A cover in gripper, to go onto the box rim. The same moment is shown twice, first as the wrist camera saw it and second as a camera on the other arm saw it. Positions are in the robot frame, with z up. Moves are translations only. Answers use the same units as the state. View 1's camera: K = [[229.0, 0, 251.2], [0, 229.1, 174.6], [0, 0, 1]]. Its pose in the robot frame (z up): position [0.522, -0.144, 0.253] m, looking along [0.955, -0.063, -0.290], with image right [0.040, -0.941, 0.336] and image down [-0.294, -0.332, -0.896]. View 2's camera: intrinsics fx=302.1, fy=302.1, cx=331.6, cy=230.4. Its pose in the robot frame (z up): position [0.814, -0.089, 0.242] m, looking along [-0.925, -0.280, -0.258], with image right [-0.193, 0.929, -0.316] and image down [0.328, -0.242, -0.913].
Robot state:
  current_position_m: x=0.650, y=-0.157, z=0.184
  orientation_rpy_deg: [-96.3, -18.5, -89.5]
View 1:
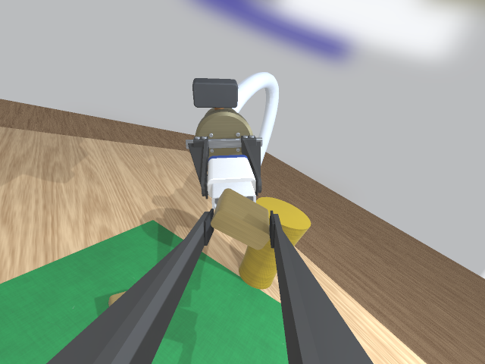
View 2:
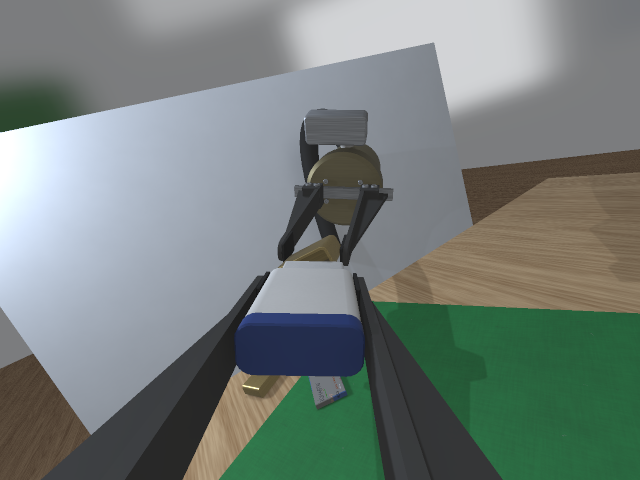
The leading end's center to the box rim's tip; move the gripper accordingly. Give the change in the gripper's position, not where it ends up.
x=0.002, y=0.007, z=-0.001
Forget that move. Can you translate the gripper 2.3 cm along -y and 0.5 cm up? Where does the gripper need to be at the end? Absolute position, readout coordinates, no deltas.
x=0.650, y=-0.180, z=0.189
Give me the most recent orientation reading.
[-96.3, -18.5, -89.5]
